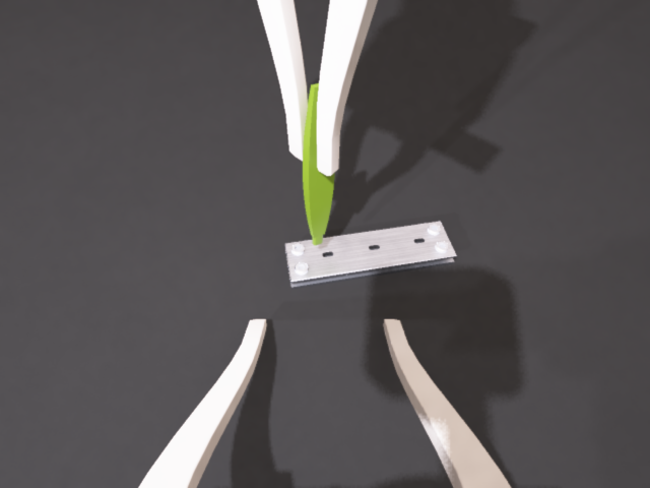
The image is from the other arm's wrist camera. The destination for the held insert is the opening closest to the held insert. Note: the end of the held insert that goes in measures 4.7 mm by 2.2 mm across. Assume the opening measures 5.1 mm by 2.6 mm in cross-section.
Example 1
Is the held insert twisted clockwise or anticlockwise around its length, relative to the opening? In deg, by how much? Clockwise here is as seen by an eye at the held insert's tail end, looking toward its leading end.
Unclear from this view: somewhere between 10° anticlockwise and 38° anticlockwise. I'd look again from closer, or from another side.
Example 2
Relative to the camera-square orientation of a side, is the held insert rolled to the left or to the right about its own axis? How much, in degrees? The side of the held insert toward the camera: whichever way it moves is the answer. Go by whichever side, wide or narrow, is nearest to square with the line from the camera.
Can't tell exactly from this view: probably between 9° right and 38° right. A closer look or another angle would help.
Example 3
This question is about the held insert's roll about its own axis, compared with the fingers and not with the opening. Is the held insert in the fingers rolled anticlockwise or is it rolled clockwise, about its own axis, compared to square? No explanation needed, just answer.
clockwise
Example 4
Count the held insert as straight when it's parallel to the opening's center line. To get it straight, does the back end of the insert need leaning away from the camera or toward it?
Toward the camera
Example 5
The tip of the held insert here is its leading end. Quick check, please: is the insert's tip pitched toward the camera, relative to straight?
Yes
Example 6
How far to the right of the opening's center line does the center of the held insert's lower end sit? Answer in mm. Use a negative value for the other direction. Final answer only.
-4.5
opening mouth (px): [327, 254]
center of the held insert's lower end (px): [317, 243]
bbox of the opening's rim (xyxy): [322, 251, 333, 257]
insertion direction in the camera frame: [-0.01, 0.60, 0.80]
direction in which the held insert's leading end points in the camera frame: [-0.02, 0.73, 0.68]
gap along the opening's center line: 8.8 mm
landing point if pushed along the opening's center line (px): [317, 254]
